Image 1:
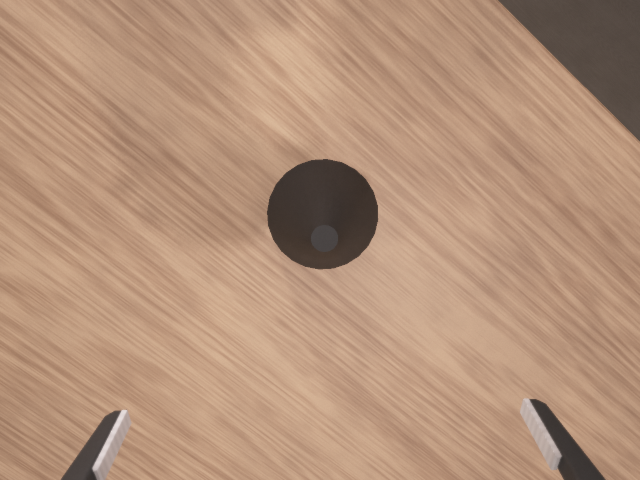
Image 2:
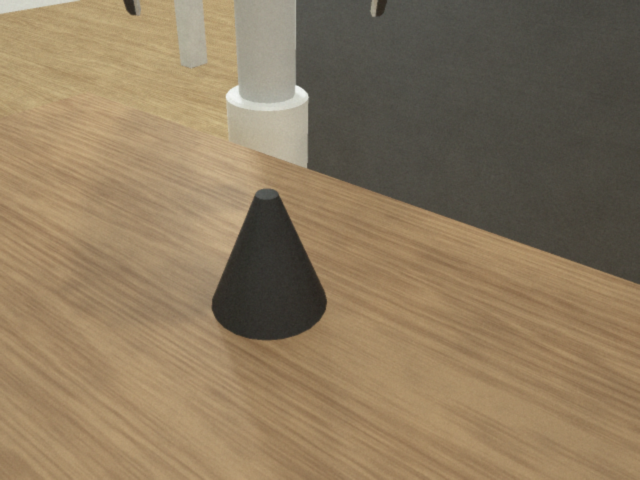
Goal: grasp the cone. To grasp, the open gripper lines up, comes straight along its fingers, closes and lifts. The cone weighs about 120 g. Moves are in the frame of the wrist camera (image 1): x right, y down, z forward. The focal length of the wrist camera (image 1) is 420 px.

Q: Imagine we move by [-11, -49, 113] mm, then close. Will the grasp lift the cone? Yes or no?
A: Yes
